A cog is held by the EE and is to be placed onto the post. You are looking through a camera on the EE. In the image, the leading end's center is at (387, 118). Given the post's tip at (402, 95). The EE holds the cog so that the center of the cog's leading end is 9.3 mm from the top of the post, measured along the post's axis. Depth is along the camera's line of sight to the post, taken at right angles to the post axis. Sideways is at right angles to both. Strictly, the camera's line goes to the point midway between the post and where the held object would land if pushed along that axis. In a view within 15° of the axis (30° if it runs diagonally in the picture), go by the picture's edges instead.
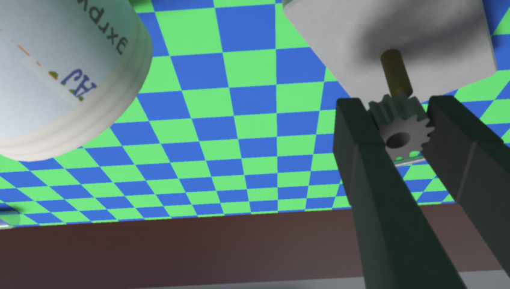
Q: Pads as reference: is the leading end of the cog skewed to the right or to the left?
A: left
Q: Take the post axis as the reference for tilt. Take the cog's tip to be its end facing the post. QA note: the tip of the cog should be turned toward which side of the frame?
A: Right
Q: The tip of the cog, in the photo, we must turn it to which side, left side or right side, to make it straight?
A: right
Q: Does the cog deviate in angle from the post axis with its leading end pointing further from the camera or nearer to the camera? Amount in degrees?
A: further, 7.1°
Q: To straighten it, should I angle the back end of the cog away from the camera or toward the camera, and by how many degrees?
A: Away from the camera, 7.1 degrees
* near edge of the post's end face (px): (401, 90)
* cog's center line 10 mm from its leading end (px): (397, 140)
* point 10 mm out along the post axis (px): (409, 118)
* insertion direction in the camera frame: [-0.04, -0.85, 0.53]
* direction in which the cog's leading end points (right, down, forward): [-0.09, -0.75, 0.66]
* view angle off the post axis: 54.5°
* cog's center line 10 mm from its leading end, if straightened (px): (394, 143)
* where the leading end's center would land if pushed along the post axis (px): (381, 96)
